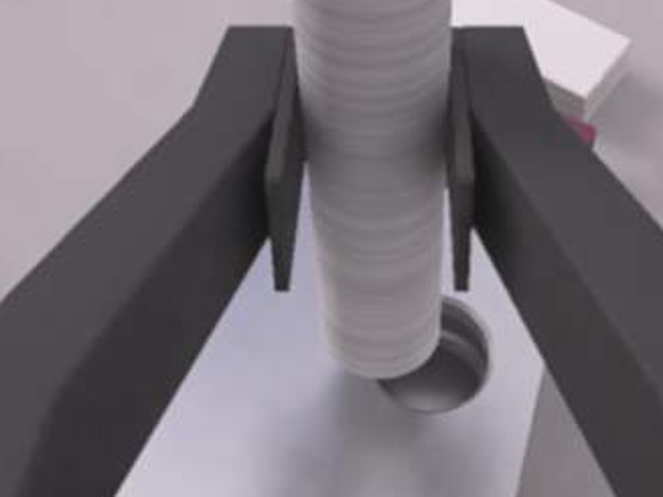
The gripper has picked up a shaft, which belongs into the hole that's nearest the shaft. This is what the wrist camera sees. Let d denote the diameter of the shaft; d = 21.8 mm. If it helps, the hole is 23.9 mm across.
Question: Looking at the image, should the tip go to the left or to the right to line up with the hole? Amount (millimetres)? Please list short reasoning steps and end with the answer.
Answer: Tip at [380, 333], hole at [429, 351]
Gap along the axis ≈ 14.3 mm
Pushed straight in, it lands at [381, 367]
Its miss has a component of 47.6 px to the left
Scale that way ≈ 5.08 px/mm
Offset = 47.6 / 5.08 = 9.4 mm
So: 9.4 mm right

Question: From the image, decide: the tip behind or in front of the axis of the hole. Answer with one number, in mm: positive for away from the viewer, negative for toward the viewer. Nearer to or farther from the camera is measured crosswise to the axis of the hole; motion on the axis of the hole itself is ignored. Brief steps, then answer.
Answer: Tip at [380, 333], hole at [429, 351]
Gap along the axis ≈ 14.3 mm
Pushed straight in, it lands at [381, 367]
Its miss has a component of 17.1 px toward the viewer
Scale that way ≈ 4.68 px/mm
Offset = 17.1 / 4.68 = 3.7 mm
So: -3.7

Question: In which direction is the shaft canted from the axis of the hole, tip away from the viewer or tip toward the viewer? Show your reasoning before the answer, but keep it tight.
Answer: Tip at [380, 333]
50 mm back along its center line: [376, 145]
If it were straight, that would be at [376, 176]
The difference has a component of 32.2 px away from the viewer
At about 5.29 px/mm, that's 32.2 / 5.29 = 6.1 mm
Its back end leans asin(6.1 / 50) = 7° that way, so its tip points toward the viewer
So: Toward

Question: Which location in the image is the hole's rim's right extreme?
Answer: [489, 351]

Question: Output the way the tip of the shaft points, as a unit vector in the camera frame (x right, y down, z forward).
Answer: [0.00, 0.73, 0.69]

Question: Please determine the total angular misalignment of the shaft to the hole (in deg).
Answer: 7
